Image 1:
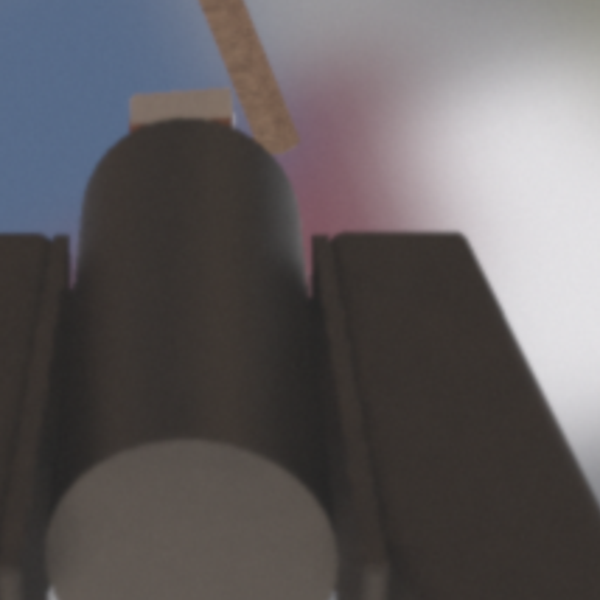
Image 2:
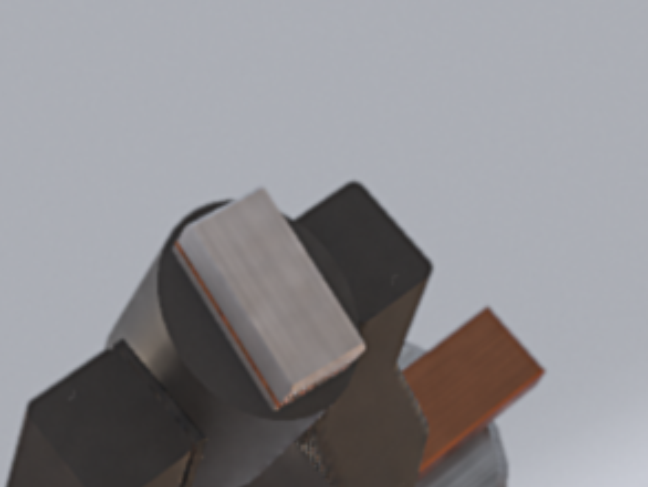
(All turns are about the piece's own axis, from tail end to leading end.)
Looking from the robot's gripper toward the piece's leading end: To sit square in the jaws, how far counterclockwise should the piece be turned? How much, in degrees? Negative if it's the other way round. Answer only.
-5
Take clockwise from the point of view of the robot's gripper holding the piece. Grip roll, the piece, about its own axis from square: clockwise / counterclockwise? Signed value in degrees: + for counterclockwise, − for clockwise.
5
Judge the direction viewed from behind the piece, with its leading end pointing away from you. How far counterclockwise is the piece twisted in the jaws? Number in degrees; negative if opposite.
5
